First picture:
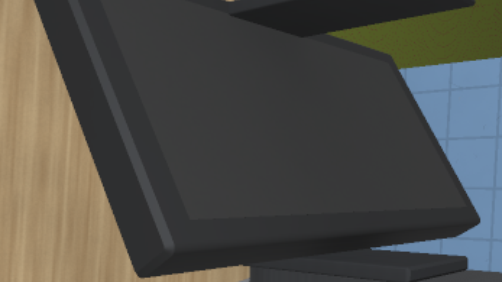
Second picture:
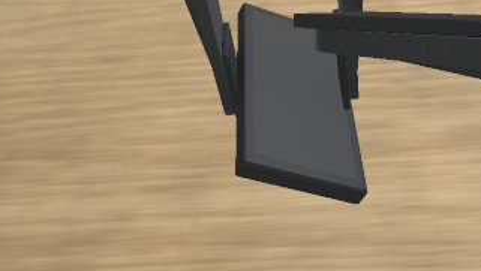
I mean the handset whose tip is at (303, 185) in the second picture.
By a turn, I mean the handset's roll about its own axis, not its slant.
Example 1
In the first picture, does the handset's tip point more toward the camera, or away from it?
Away

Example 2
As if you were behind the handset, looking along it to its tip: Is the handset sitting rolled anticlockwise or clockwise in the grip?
Anticlockwise
